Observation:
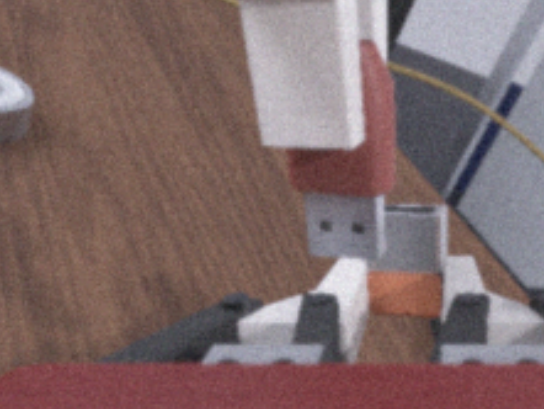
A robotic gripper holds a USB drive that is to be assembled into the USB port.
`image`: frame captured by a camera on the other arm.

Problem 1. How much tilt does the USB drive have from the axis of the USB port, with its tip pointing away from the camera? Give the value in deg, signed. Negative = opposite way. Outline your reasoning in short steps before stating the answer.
Tip at (347, 252)
10 mm back along its center line: (344, 197)
If it were straight, that would be at (344, 194)
The difference has a component of 2.2 px closer to the camera
At about 1.37 px/mm, that's 2.2 / 1.37 = 1.6 mm
Its rear end leans asin(1.6 / 10) = 9° that way, so its tip points farther from the camera
=> 9

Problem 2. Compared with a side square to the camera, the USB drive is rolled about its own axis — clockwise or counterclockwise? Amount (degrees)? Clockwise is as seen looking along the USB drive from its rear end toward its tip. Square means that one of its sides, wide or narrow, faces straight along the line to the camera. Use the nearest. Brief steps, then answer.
Across its tip, its midline runs from (312, 249) to (382, 255)
Square to the camera, that would run from (311, 254) to (383, 250)
So it's rolled about 17° clockwise
=> 17° clockwise

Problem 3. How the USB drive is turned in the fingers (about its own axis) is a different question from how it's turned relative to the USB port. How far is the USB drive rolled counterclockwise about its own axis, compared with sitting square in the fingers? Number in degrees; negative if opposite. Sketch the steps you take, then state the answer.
Across its tip, its midline runs from (312, 249) to (382, 255)
Square in the fingers, that would run from (312, 249) to (382, 255)
So it's rolled about 0°
=> 0

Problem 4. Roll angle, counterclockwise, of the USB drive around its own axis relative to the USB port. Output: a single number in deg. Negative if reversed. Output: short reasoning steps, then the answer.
Across its tip, its midline runs from (312, 249) to (382, 255)
Matched to the USB port, that would run from (312, 249) to (382, 255)
So it's rolled about 0°
=> 0
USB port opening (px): (406, 209)
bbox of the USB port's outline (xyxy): [375, 205, 436, 213]

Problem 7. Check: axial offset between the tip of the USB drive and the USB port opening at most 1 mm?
yes
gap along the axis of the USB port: 0.7 mm
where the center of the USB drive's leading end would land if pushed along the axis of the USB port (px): (347, 256)
